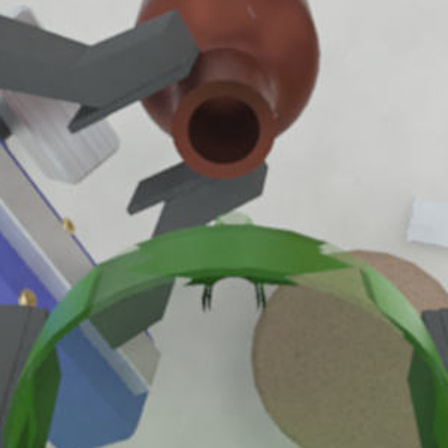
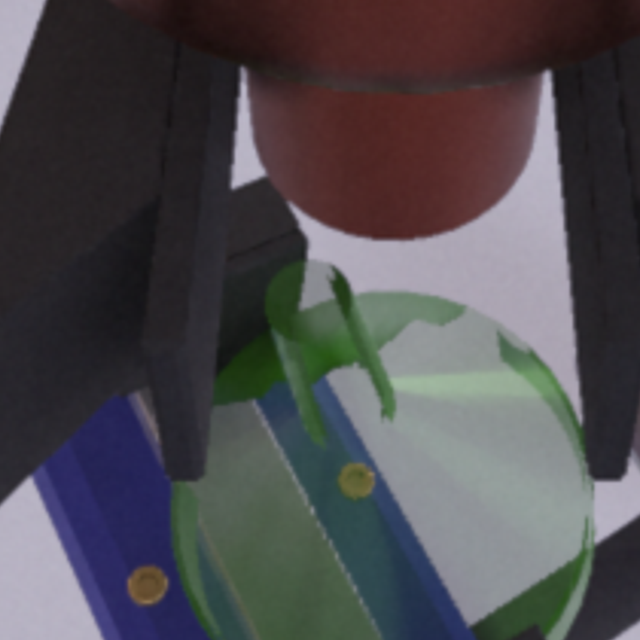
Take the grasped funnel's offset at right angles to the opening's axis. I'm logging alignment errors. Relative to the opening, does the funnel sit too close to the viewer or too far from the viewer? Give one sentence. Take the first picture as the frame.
It sits too far from the viewer.
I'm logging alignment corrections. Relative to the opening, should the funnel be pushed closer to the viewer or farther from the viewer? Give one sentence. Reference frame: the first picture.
It should be pushed closer to the viewer.
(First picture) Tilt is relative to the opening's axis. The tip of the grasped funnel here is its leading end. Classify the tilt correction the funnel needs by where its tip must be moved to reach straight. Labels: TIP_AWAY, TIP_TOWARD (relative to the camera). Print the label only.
TIP_TOWARD
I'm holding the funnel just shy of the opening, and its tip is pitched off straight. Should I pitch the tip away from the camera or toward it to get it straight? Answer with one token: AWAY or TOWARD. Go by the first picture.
TOWARD
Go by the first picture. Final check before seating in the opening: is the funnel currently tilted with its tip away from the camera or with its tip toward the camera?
It is tilted with its tip 7.2° away from the camera.
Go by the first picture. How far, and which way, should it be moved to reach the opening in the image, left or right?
1.8 mm left
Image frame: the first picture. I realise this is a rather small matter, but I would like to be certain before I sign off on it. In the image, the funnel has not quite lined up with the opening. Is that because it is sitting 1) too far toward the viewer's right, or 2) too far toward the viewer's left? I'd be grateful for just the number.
1
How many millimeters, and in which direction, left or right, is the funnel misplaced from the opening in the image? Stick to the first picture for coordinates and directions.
1.8 mm, right
